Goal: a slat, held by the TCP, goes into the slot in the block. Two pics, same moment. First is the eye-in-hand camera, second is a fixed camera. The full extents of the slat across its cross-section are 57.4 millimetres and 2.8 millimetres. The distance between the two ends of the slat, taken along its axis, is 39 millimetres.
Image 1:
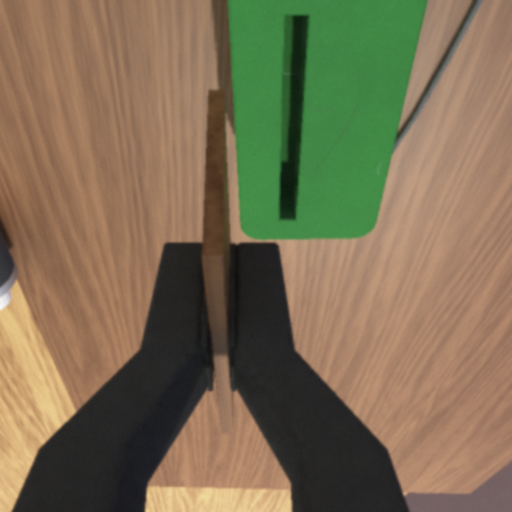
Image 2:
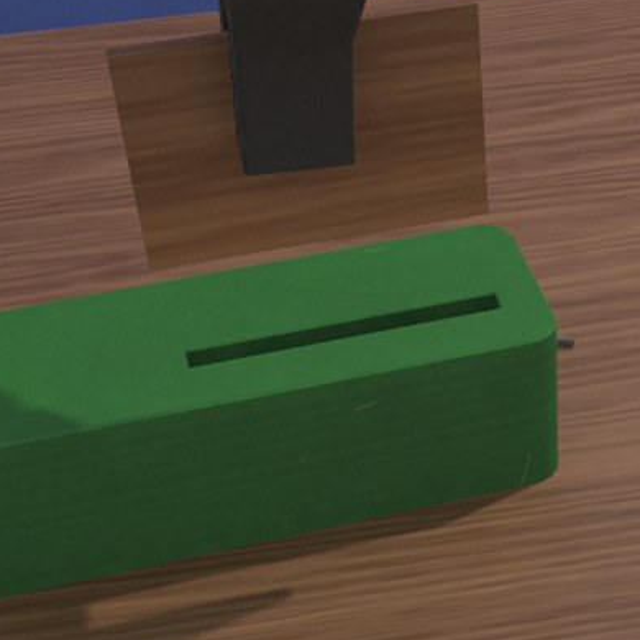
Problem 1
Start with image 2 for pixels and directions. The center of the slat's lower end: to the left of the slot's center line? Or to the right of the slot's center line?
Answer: Left
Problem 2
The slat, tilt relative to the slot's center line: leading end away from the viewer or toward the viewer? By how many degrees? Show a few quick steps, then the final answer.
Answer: Leading end at [320, 237]
10 mm back along its center line: [314, 186]
If it were straight, that would be at [314, 187]
The difference has a component of 0.8 px away from the viewer
At about 3.21 px/mm, that's 0.8 / 3.21 = 0.2 mm
Its back end leans asin(0.2 / 10) = 1° that way, so its leading end points toward the viewer
=> 1° toward
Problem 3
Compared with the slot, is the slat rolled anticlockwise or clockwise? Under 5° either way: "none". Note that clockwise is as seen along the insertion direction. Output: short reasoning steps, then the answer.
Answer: Across its leading end, its midline runs from [149, 266] to [486, 210]
Matched to the slot, that would run from [149, 268] to [485, 208]
So it's rolled about 1° clockwise
=> none
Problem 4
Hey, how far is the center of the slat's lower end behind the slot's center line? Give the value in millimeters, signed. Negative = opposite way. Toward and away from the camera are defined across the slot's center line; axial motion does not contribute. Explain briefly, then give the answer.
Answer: Image 2: leading end at [320, 237], slot at [345, 328]
Image 1: leading end at [223, 211], slot at [291, 135]
Let g be the gap along the axis, d the offset away from image 2's camera, and s the offset to the right in image 2
s ≈ -2.4 mm
In image 2 it looks 15.6 mm out along the axis: 0.8 g + 0.59 d = 15.6
In image 1 it looks -15.7 mm across the axis (right is positive): 0.97 d - 0.22 s = -15.7
Solving: g = 31.8 mm, d = -16.7 mm
=> -16.7
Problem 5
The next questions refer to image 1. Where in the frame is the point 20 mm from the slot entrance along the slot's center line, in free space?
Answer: [295, 189]
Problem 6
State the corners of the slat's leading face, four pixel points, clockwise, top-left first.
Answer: [208, 88], [224, 88], [233, 292], [222, 293]
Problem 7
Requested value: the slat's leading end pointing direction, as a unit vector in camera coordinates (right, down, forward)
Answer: [-0.02, -0.81, 0.58]
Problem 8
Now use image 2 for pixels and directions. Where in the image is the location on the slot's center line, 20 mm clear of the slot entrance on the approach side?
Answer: [335, 240]
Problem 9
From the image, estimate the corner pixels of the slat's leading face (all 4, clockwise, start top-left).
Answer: [148, 262], [484, 206], [488, 214], [149, 271]
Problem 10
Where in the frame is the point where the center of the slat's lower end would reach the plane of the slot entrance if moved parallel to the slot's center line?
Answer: [338, 385]
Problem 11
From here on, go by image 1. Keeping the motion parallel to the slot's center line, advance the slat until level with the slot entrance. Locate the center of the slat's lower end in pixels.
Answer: [227, 121]
